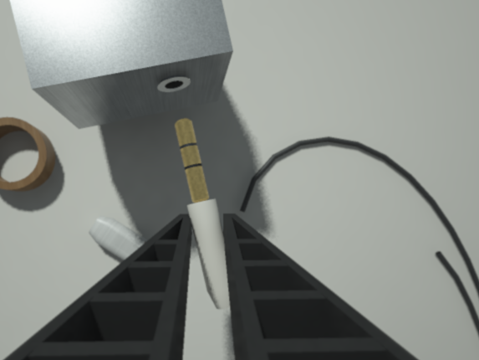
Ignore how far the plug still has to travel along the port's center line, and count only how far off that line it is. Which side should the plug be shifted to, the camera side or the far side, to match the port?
The far side, 5.1 mm.
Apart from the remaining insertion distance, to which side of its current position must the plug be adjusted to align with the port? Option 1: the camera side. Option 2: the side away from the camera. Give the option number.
2
